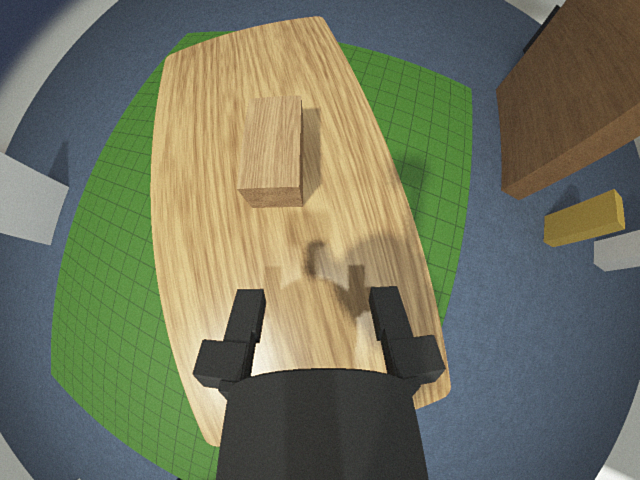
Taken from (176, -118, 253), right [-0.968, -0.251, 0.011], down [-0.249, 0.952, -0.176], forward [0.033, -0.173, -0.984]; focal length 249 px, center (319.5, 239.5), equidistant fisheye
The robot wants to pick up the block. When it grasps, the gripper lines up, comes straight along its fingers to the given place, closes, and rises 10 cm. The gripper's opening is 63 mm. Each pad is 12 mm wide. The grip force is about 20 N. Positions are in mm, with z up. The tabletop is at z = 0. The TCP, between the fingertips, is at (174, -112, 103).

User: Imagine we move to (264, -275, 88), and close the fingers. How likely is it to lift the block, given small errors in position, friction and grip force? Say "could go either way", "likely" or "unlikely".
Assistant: unlikely
